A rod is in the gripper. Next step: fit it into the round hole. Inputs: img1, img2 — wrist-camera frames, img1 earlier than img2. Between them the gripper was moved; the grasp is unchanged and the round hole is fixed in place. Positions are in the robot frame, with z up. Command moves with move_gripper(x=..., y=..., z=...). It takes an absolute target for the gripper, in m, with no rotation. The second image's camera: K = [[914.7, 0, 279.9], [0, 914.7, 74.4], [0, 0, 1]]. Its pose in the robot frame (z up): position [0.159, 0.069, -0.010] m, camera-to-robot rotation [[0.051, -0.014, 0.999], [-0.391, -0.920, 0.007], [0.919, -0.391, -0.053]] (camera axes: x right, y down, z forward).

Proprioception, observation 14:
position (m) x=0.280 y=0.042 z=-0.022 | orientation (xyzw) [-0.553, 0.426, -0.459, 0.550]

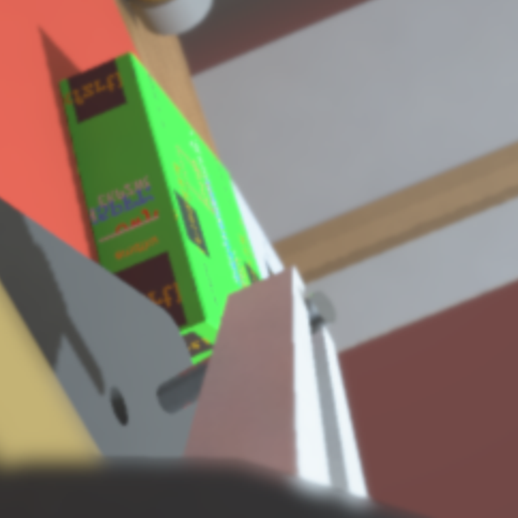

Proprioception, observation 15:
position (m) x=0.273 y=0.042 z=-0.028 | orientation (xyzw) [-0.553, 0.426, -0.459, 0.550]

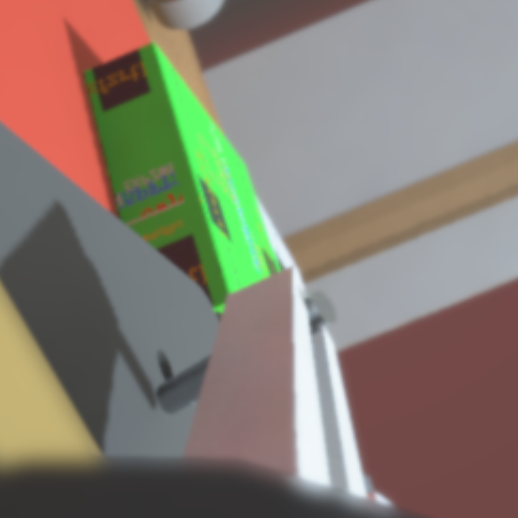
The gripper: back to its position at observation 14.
move_gripper(x=0.280, y=0.042, z=-0.022)
